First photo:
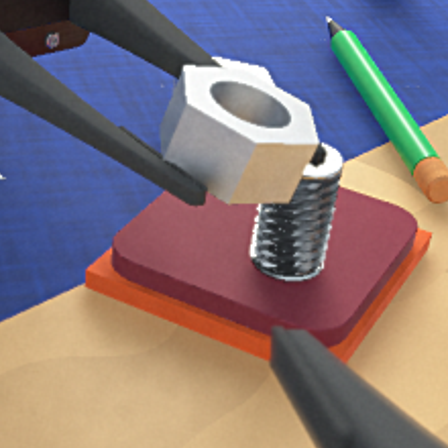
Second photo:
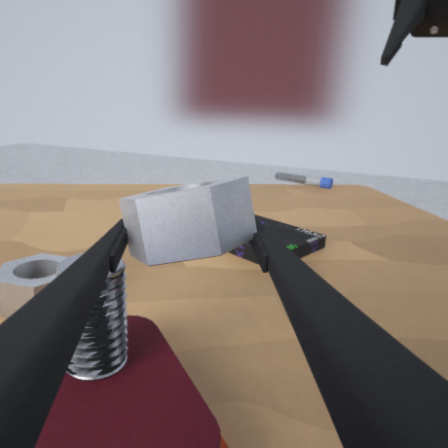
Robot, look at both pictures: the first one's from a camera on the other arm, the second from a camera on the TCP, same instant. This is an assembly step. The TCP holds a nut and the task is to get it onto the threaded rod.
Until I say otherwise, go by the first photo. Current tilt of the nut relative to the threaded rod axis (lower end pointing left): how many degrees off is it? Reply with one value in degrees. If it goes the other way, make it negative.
15

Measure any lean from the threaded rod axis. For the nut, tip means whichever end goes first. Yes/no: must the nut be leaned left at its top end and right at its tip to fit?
yes

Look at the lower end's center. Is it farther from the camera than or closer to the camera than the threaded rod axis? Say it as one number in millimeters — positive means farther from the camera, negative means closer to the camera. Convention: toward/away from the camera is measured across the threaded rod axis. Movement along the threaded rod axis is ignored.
-21.1

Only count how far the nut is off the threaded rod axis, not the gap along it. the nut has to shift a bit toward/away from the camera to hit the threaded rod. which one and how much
away, 21.1 mm
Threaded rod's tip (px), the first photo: [306, 156]
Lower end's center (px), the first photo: [222, 164]
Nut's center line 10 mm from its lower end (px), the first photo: [238, 129]
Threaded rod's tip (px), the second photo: [91, 263]
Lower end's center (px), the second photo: [192, 246]
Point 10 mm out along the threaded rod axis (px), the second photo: [89, 230]
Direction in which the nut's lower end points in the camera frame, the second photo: [0.18, 0.98, 0.12]
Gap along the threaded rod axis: 6.0 mm
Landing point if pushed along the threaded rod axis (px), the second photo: [192, 266]
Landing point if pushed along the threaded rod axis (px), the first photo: [219, 185]

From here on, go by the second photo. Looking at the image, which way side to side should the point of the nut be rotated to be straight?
Left

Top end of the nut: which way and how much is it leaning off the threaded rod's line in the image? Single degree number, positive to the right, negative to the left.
-10°
